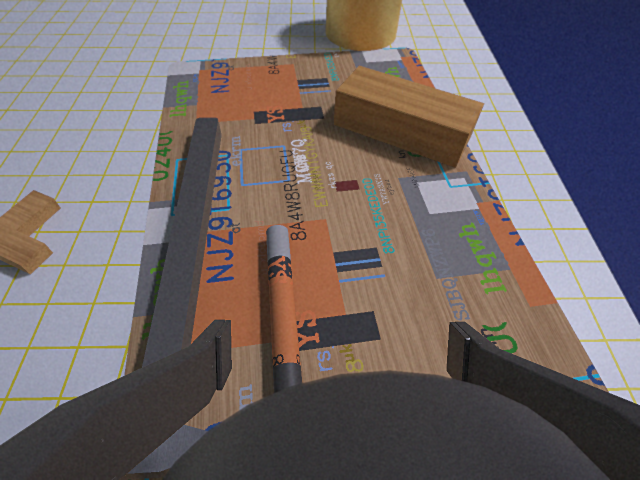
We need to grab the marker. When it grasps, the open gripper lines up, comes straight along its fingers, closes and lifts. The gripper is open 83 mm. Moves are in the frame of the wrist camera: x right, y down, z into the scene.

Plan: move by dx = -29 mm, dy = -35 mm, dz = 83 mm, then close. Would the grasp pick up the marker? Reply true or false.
false
